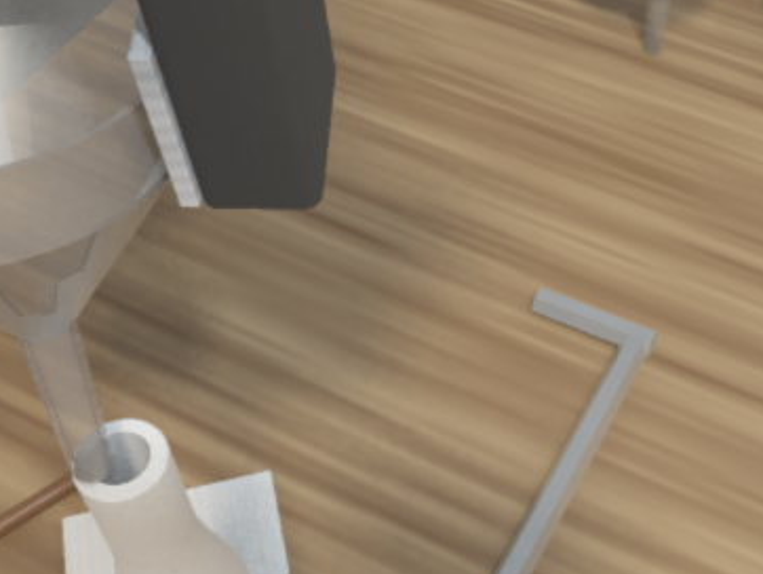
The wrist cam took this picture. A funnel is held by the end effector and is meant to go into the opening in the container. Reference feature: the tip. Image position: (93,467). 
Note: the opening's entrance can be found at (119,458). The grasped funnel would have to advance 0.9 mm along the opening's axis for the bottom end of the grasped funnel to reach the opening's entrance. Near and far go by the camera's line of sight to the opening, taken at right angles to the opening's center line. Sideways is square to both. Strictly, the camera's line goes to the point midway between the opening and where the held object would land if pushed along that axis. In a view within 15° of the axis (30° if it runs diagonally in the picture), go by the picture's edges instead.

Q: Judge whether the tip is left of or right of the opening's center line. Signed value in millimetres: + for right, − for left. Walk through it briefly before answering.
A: Tip at (93,467), opening at (119,458)
Gap along the axis ≈ 0.9 mm
Pushed straight in, it lands at (94,470)
Its miss has a component of 27.5 px left
Scale that way ≈ 7.88 px/mm
Offset = 27.5 / 7.88 = 3.5 mm
=> -3.5
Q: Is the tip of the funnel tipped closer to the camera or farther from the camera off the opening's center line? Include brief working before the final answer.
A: If it were straight, the funnel would be seen about 35° from end-on
It's seen about 43° from end-on
Its top leans 43 - 35 = 8° farther from the camera, so its tip points closer to the camera
=> Closer
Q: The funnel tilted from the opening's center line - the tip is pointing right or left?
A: Left
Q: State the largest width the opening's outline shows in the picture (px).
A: 66
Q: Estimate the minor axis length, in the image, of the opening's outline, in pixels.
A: 51
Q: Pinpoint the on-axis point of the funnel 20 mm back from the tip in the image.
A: (57,361)
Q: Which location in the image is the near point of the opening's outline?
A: (130,481)
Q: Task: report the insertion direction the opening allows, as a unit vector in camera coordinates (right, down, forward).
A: [0.00, 0.61, 0.79]
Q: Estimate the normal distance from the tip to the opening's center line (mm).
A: 3.5
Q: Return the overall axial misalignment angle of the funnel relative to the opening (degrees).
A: 9
